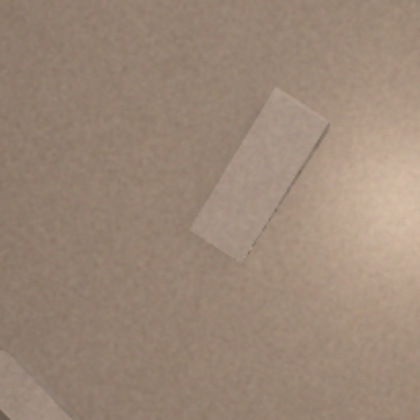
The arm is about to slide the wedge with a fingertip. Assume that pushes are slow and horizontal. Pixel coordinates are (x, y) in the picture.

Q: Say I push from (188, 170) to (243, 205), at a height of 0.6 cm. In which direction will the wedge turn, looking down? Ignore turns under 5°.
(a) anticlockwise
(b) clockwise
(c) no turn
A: a
